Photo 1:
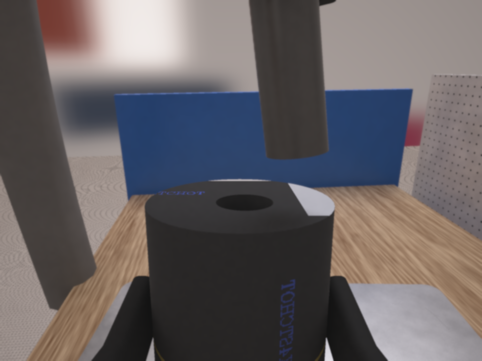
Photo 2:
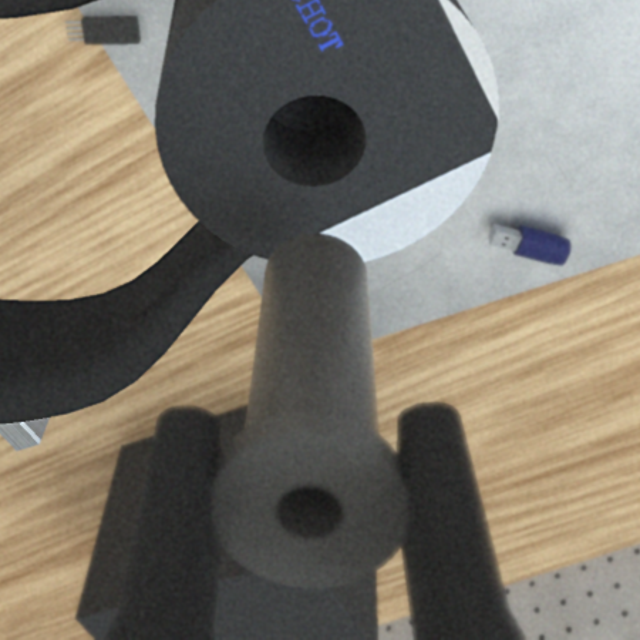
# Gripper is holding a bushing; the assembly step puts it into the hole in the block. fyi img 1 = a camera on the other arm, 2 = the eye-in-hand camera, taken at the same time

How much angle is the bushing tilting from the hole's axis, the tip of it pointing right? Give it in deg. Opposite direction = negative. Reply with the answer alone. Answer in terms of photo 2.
4
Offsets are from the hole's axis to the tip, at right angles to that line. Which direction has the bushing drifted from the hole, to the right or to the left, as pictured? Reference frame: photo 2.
It has drifted to the left.
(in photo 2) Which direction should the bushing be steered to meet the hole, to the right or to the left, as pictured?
It should be steered to the right.
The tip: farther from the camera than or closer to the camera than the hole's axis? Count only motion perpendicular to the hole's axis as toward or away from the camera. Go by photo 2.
Farther
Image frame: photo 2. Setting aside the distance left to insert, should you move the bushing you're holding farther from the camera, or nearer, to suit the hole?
Nearer
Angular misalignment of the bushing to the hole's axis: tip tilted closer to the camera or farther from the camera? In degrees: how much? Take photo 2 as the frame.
6 degrees farther
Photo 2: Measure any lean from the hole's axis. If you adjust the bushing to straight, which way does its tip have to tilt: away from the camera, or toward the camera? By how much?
Toward the camera, 6 degrees
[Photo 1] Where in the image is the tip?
(296, 152)
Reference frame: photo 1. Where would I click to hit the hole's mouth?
(244, 201)
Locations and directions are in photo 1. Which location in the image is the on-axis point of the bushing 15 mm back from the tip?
(288, 57)
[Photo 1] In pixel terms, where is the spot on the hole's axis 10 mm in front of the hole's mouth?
(244, 148)
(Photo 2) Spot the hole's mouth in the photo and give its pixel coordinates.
(314, 142)
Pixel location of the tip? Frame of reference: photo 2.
(315, 279)
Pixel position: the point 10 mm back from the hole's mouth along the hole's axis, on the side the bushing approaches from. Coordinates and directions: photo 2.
(322, 193)
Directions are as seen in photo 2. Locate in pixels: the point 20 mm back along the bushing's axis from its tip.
(312, 412)
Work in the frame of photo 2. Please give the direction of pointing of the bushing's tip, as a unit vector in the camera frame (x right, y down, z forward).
[0.05, -0.37, 0.93]
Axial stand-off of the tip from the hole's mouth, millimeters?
10 mm
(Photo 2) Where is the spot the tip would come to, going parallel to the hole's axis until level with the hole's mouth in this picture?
(309, 222)
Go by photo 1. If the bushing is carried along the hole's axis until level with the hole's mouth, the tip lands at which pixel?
(294, 210)
